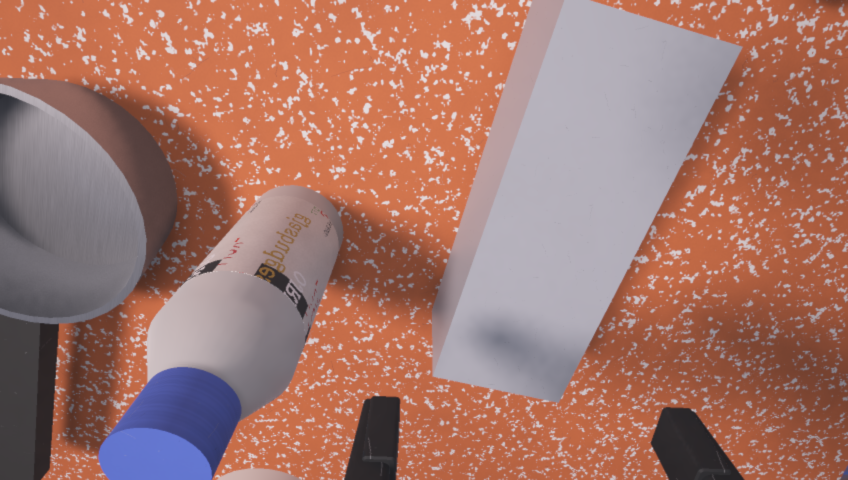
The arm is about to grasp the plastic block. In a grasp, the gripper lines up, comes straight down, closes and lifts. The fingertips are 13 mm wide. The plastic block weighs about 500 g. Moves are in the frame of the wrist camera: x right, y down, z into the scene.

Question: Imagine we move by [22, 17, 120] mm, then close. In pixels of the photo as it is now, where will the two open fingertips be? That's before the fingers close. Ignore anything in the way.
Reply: [449, 368] and [591, 373]

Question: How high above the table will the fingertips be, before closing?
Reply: 18 mm

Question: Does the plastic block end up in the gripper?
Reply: No
